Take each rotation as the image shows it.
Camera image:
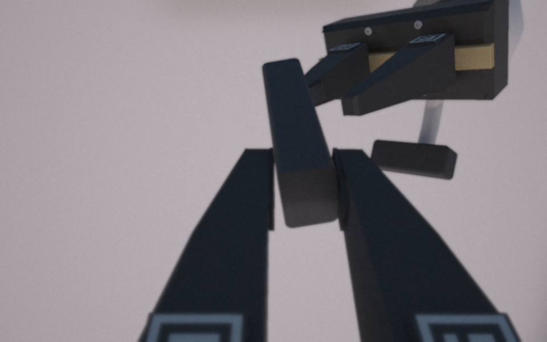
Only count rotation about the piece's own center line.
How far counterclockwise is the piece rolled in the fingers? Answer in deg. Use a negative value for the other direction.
+9
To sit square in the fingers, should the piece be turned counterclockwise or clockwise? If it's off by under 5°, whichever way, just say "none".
Clockwise
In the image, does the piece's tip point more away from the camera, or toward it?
Away
